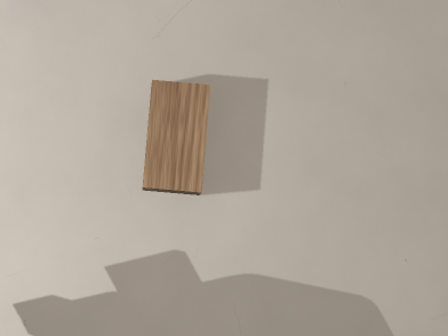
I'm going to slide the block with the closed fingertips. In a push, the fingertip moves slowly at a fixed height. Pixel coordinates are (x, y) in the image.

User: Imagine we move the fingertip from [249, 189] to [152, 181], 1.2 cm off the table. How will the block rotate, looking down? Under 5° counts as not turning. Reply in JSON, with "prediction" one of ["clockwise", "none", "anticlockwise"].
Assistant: {"prediction": "clockwise"}
